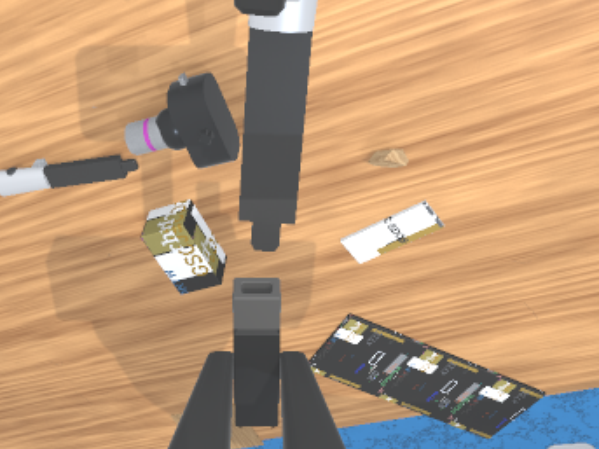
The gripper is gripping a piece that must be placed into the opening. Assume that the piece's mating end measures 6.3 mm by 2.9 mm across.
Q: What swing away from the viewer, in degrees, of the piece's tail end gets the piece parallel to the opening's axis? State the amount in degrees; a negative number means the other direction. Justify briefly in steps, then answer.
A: Tip at (264, 248)
50 mm back along its center line: (280, 26)
If it were straight, that would be at (265, 30)
The difference has a component of 4.7 px away from the viewer
At about 1.42 px/mm, that's 4.7 / 1.42 = 3.3 mm
Its tail end leans asin(3.3 / 50) = 4° that way, so its tip points toward the viewer
So: -4

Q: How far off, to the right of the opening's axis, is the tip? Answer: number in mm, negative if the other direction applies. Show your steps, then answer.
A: Tip at (264, 248), opening at (256, 287)
Gap along the axis ≈ 9.9 mm
Pushed straight in, it lands at (264, 285)
Its miss has a component of 7.7 px to the right
Scale that way ≈ 4.4 px/mm
Offset = 7.7 / 4.4 = 1.8 mm
So: 1.8

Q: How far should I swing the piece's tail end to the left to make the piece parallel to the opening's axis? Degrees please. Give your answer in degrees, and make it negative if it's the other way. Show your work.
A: Tip at (264, 248)
50 mm back along its center line: (280, 26)
If it were straight, that would be at (265, 30)
The difference has a component of 15.3 px to the right
At about 5.19 px/mm, that's 15.3 / 5.19 = 2.9 mm
Its tail end leans asin(2.9 / 50) = 3° that way, so its tip points to the left
So: 3

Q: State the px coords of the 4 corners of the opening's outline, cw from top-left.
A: (241, 281), (272, 281), (272, 292), (240, 292)

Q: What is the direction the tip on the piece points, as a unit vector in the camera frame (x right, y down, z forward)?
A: [-0.06, 0.94, 0.33]
